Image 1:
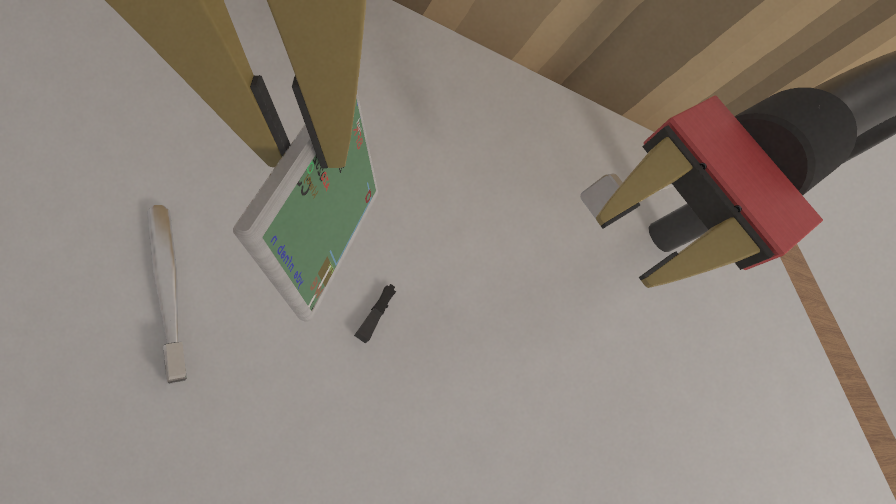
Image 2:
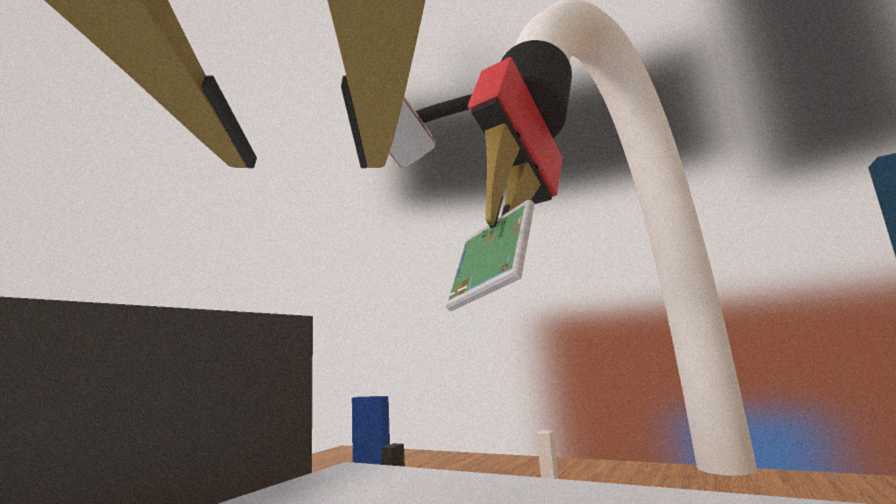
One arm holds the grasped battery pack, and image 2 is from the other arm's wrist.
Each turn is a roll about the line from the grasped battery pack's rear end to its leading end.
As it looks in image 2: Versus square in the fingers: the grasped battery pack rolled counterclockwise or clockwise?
Counterclockwise

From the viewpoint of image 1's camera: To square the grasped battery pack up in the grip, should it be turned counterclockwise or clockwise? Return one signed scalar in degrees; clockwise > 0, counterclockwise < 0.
-18.9

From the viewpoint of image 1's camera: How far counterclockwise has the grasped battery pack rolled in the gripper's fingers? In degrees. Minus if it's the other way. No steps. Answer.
-18.9
